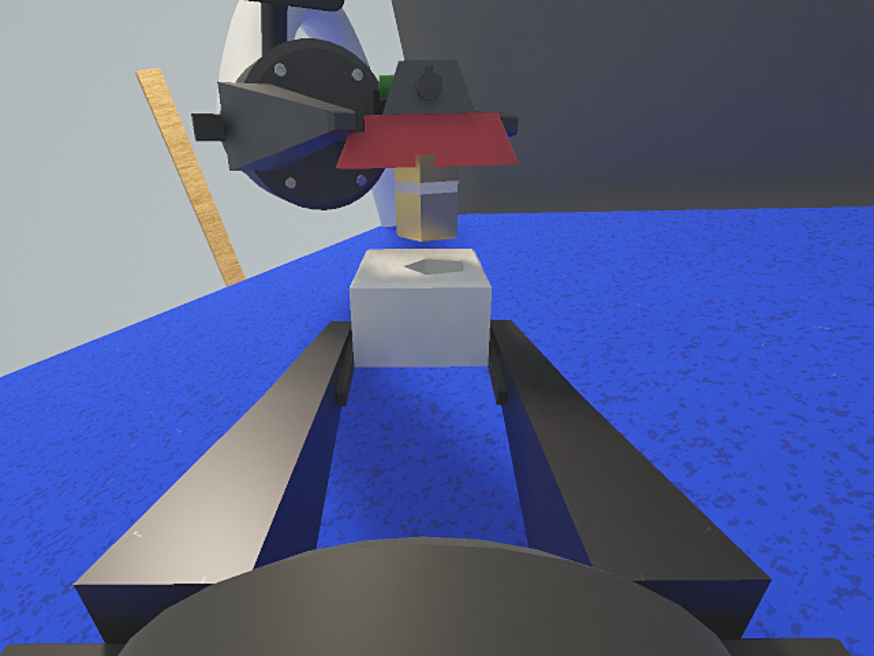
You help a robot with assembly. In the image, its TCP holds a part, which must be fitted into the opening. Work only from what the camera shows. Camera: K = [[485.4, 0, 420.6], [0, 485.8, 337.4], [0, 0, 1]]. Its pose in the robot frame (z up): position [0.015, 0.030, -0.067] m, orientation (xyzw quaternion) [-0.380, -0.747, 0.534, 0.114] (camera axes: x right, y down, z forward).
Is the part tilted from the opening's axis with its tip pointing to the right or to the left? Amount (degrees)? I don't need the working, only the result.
1 degree right

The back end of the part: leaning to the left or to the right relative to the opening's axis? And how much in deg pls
1 degree left

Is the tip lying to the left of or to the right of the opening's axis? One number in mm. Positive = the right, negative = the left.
-2.2

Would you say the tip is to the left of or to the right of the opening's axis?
left

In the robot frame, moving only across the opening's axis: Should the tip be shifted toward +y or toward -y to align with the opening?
+y

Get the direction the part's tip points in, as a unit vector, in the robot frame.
[0.17, -0.14, -0.98]

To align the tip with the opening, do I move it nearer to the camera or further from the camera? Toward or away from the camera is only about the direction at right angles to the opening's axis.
nearer

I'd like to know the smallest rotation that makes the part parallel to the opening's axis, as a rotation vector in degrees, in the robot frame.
[0, -1, 0]

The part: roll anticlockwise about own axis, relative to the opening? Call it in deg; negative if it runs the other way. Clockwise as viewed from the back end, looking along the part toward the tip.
4

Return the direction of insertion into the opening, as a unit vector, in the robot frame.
[0.18, -0.14, -0.97]

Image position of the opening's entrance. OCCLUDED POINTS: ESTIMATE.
(436, 266)

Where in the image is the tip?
(428, 235)

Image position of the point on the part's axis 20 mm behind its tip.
(427, 165)

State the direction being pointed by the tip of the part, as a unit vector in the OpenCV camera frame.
[0.02, 0.92, 0.39]

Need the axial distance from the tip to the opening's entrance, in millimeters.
7.4

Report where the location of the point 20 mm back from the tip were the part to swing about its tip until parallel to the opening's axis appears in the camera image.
(428, 165)

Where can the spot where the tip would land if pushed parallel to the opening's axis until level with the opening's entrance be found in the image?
(428, 259)
